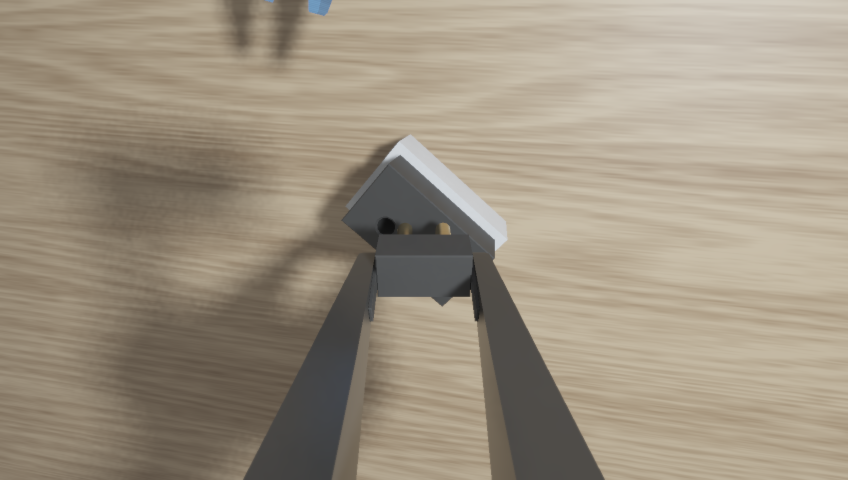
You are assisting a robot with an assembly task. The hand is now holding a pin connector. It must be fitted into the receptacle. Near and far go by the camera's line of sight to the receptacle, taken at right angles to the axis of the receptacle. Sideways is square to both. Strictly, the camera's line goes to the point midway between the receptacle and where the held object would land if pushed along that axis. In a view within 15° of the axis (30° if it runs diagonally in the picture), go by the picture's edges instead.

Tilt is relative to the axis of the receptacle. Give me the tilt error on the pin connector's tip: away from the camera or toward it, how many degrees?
Toward the camera, 3°
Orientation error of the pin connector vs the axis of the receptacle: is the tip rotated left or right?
left
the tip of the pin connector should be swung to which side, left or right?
right
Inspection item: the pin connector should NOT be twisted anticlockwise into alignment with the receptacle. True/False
True
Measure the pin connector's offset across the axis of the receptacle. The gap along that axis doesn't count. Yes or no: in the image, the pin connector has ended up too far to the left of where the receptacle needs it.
No
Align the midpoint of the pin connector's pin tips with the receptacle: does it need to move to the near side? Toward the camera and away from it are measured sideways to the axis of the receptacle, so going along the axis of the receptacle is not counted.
no
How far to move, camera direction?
10.4 mm away from the camera.
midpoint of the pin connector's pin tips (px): [423, 229]
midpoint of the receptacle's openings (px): [398, 238]
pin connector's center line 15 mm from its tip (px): [423, 253]
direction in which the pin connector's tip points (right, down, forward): [0.00, -0.48, 0.88]
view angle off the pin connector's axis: 27 deg
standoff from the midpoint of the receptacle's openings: 7.4 mm
